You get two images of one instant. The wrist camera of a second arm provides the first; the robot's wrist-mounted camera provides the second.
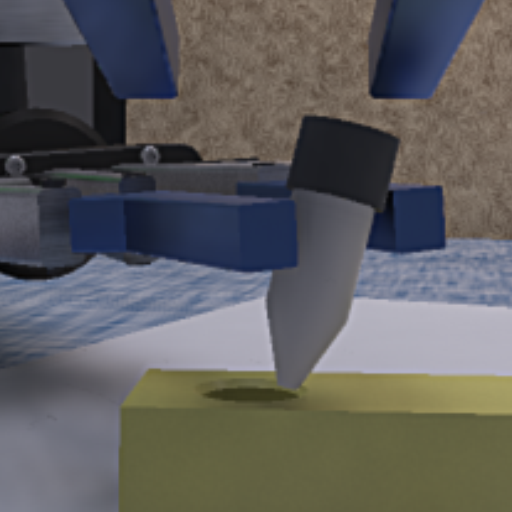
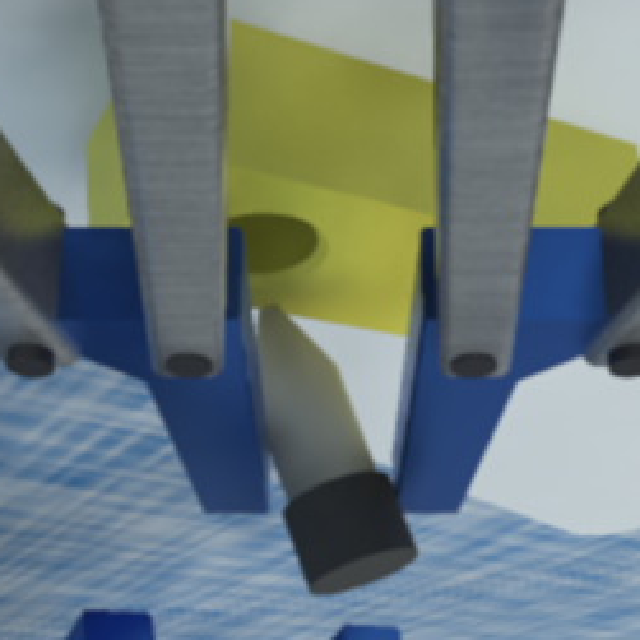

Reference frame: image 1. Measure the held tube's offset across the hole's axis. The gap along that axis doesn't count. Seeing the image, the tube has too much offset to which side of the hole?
The right

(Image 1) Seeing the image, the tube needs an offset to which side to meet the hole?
The left

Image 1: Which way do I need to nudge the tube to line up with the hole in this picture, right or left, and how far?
Left, 6 mm

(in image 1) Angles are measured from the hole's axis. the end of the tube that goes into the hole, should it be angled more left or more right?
right

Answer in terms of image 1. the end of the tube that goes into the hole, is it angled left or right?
left

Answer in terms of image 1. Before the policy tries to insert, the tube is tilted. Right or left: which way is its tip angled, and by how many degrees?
Left, 13 degrees

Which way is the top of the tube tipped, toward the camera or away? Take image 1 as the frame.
away

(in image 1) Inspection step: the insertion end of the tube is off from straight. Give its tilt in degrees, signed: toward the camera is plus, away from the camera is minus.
6°

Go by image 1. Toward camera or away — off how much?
10 mm toward the camera.

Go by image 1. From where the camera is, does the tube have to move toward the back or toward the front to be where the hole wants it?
back
